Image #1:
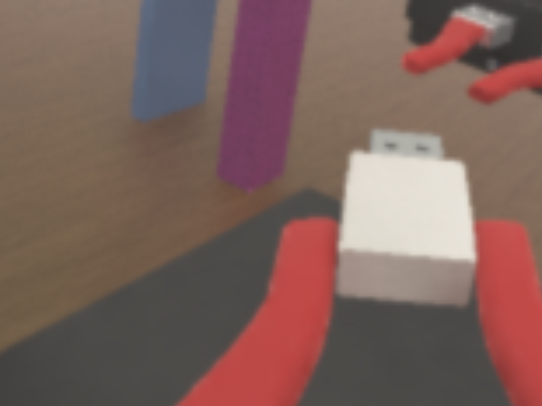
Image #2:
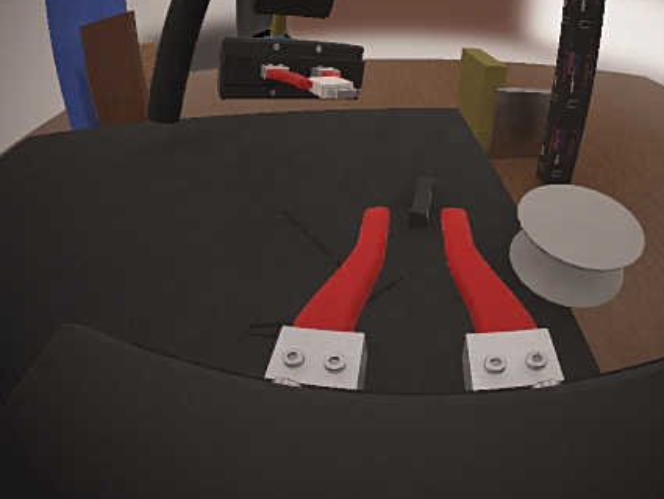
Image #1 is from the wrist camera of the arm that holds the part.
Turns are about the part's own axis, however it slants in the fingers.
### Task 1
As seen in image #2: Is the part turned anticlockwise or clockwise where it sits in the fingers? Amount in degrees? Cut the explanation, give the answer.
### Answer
6 deg anticlockwise
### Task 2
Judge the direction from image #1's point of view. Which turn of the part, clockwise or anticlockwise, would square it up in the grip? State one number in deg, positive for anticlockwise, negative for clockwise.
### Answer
6
